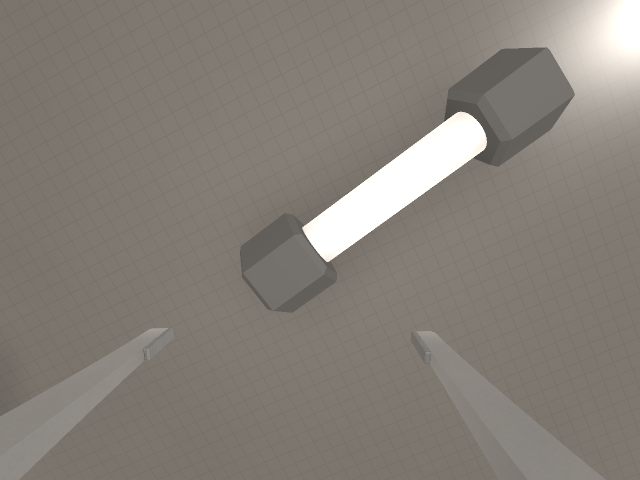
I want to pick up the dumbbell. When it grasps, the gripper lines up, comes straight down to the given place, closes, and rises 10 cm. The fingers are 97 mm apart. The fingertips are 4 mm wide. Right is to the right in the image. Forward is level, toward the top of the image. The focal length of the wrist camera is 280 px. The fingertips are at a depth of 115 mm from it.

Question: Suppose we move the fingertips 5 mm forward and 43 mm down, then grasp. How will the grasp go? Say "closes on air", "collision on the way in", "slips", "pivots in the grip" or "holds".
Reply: slips

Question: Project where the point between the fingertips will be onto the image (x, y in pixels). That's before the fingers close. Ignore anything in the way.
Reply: [300, 289]

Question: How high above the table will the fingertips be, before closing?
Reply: 24 mm

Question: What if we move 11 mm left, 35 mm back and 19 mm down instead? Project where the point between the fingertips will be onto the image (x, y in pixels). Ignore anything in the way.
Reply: [274, 382]

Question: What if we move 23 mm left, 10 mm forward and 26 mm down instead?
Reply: [250, 290]

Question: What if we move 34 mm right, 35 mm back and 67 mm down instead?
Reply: [356, 336]
